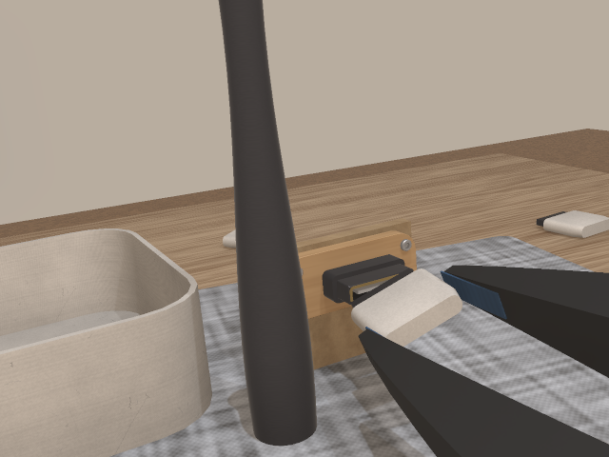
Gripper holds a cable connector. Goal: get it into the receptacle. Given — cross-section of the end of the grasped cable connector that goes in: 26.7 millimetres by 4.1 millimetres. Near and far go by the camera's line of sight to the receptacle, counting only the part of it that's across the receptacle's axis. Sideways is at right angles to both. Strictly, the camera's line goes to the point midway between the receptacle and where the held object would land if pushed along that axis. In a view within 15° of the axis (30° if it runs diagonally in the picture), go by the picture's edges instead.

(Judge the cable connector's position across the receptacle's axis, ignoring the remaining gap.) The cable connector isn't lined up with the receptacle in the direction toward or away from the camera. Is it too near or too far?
Too near
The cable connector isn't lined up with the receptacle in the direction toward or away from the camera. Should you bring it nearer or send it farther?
Farther
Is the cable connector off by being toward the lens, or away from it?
Toward the lens, 2 mm.
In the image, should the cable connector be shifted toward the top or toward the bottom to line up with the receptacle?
Toward the top
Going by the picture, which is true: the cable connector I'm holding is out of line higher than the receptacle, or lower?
lower
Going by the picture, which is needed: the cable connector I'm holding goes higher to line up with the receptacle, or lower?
higher
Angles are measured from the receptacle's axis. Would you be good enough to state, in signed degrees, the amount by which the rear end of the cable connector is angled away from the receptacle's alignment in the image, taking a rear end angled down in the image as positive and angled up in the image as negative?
+6°
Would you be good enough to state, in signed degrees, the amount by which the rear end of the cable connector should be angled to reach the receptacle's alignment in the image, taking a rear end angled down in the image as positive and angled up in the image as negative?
-6°
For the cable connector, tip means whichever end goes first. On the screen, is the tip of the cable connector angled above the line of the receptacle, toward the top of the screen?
Yes
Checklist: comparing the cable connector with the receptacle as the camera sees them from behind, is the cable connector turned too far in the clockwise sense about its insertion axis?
No
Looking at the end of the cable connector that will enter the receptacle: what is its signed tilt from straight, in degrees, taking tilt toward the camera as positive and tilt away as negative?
-9°
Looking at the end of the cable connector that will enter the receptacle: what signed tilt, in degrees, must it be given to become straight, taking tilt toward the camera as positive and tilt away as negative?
9°
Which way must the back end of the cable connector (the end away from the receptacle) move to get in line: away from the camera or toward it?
Away from the camera
